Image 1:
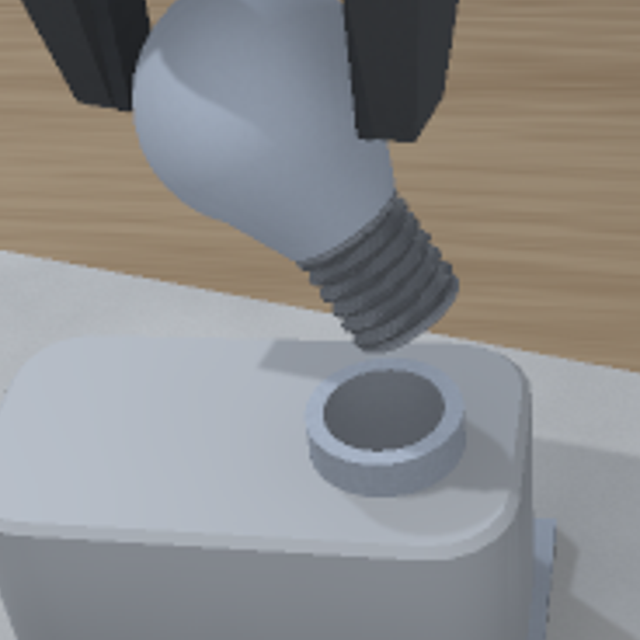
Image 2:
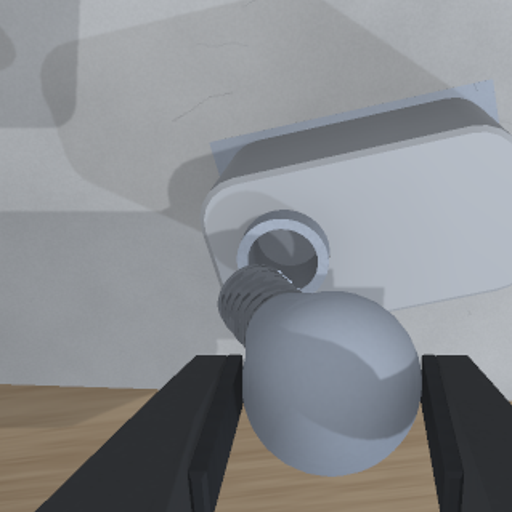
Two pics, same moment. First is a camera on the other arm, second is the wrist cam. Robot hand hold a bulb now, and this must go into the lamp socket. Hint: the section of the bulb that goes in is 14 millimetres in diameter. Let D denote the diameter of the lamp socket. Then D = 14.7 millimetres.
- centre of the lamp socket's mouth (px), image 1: (383, 409)
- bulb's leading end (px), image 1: (410, 316)
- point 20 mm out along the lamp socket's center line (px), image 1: (370, 276)
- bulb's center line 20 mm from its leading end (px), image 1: (310, 176)
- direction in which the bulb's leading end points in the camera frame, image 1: [0.60, 0.71, 0.37]
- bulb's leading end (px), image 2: (251, 296)
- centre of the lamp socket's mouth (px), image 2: (282, 261)
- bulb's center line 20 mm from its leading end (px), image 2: (300, 347)
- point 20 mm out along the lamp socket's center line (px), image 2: (271, 308)
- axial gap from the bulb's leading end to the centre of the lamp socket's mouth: 14.9 mm
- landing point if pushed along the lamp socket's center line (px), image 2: (262, 263)
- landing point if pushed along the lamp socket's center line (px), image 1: (417, 413)

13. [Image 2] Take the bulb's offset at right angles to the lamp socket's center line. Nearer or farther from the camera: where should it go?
nearer

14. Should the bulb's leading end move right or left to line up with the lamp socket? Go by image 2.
right

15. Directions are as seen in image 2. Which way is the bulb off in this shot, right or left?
It's off to the left.

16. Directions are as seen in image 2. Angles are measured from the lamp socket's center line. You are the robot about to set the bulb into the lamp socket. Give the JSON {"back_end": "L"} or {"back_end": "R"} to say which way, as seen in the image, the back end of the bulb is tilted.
{"back_end": "R"}

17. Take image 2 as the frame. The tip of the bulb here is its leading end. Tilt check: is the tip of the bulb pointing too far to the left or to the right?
left

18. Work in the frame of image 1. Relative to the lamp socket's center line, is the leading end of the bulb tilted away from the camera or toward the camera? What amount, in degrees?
toward, 15 degrees

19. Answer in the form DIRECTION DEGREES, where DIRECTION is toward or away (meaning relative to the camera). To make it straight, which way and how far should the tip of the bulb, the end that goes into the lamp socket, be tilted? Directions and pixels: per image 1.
away 15
